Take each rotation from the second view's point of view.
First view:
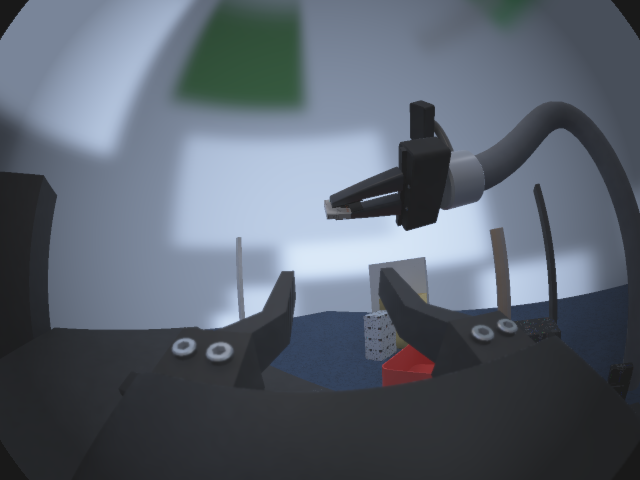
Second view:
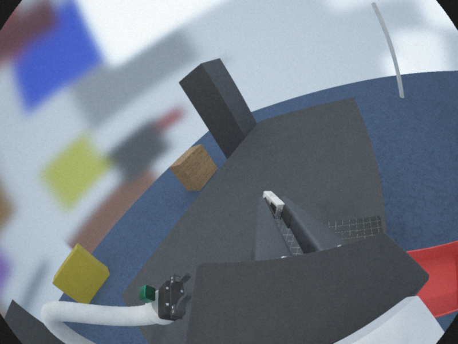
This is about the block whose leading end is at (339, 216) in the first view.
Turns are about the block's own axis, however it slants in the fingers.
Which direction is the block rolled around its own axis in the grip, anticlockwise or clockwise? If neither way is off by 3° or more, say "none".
anticlockwise
